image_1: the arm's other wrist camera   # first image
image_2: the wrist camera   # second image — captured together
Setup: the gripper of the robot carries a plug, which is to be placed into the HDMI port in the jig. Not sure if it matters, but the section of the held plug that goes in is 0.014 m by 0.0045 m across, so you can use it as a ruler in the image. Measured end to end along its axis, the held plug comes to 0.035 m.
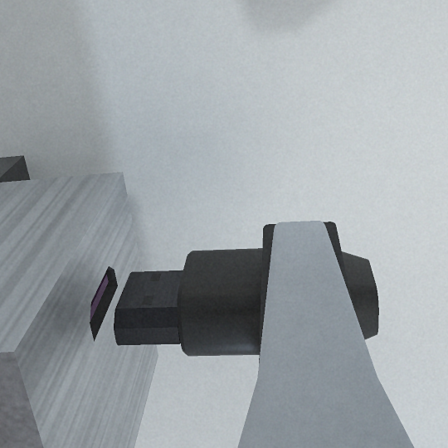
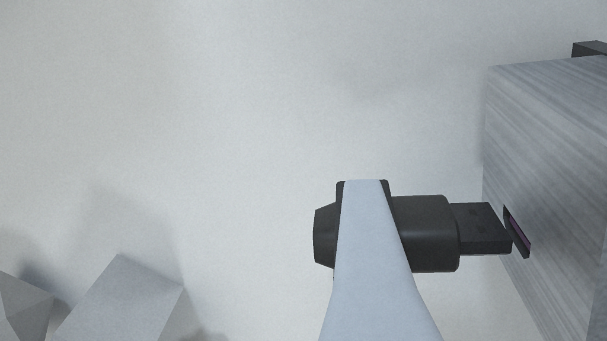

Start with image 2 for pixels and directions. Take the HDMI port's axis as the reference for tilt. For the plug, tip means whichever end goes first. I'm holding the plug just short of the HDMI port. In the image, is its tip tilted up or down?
Down
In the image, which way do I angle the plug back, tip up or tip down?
Tip up
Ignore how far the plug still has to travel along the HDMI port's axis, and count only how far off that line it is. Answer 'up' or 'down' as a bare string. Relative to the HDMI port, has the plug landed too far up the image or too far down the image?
up
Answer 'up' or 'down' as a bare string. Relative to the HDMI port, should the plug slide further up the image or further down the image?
down
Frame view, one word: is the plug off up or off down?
up
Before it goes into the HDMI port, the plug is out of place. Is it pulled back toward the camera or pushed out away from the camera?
Pulled back
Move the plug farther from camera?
Yes
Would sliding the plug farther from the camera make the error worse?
No
